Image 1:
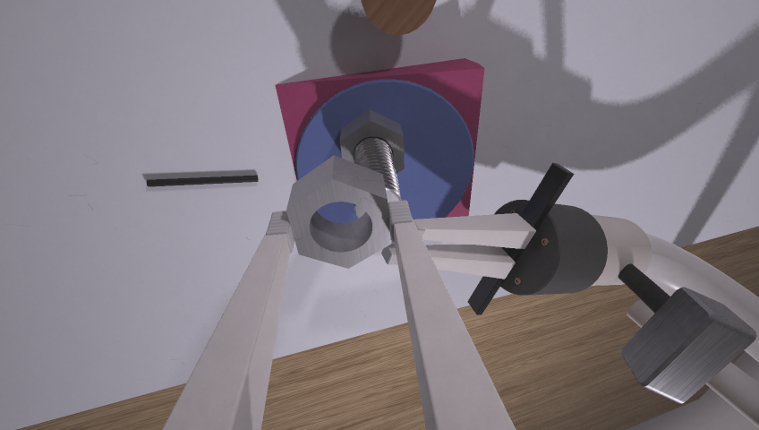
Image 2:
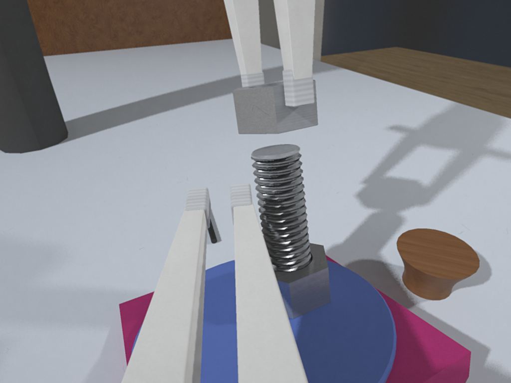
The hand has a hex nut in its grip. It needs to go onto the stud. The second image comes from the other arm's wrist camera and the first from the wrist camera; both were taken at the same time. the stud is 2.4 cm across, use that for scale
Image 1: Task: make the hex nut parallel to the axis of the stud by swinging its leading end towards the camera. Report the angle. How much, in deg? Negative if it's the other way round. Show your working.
If it were straight, the hex nut would be seen about 33° from end-on
It's seen about 32° from end-on
Its tail end leans 33 - 32 = 1° nearer to the camera, so its leading end points further from the camera
So: 1
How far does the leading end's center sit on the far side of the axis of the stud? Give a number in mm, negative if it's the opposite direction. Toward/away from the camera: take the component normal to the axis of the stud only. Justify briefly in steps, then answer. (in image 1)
Image 1: leading end at (341, 200), stud at (378, 208)
Image 2: leading end at (277, 125), stud at (275, 149)
Let g be the gap along the axis, d the offset away from image 1's camera, and s the offset to the right in image 1
s ≈ -16.9 mm
In image 1 it looks -5.2 mm out along the axis: 0.56 g + 0.82 d + 0.07 s = -5.2
In image 2 it looks 11.8 mm out along the axis: 0.98 g - 0.08 d - 0.19 s = 11.8
Solving: g = 7.9 mm, d = -10.3 mm
So: -10.3
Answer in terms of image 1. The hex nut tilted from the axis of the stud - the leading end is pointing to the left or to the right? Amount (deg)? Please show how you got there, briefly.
Leading end at (341, 200)
20 mm back along its center line: (341, 227)
If it were straight, that would be at (340, 227)
The difference has a component of 1.1 px to the right
At about 2.53 px/mm, that's 1.1 / 2.53 = 0.4 mm
Its tail end leans asin(0.4 / 20) = 1° that way, so its leading end points to the left
So: Left, 1°
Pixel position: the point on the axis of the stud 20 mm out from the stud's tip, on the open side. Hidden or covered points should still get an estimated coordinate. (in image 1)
(381, 234)
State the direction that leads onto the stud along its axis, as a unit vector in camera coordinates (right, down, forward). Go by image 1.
[-0.06, -0.58, 0.81]
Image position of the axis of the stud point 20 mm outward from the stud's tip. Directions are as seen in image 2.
(269, 105)
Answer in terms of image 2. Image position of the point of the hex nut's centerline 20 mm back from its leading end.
(273, 85)
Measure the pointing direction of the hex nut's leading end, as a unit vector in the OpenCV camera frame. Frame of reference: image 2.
[0.12, 0.93, 0.35]
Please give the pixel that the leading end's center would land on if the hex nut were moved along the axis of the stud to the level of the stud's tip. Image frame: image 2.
(279, 141)
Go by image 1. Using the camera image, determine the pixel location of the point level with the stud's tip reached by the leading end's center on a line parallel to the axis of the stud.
(342, 191)
